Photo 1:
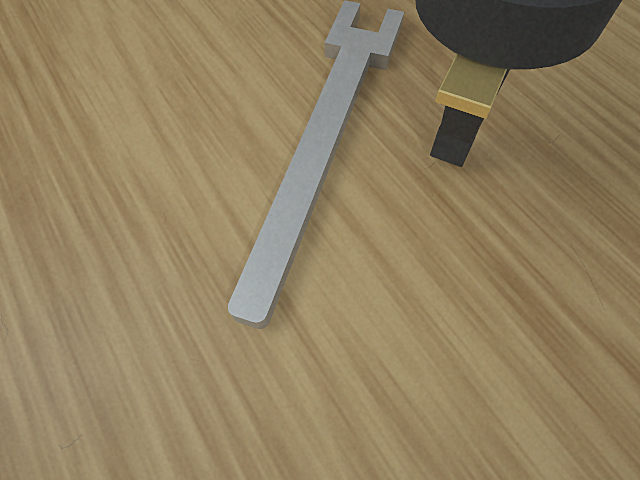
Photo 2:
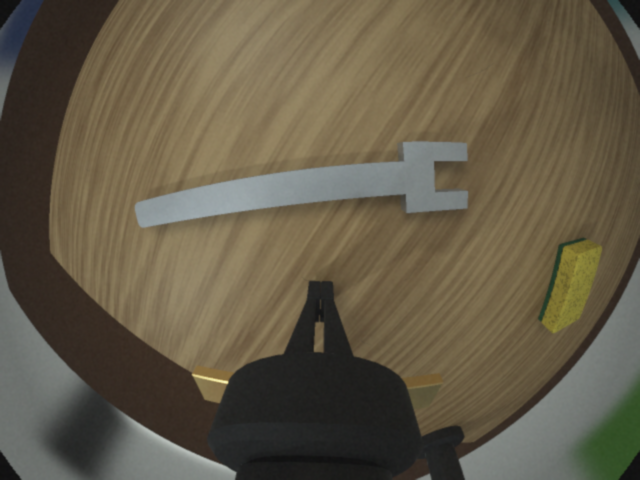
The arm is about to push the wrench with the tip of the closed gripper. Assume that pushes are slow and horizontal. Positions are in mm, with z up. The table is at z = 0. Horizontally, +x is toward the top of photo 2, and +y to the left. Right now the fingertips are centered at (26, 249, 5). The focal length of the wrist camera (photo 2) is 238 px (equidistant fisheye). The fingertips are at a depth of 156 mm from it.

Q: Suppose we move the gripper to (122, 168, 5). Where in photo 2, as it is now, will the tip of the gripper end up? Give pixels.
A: (451, 151)

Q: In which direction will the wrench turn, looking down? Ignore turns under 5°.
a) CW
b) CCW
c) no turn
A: b
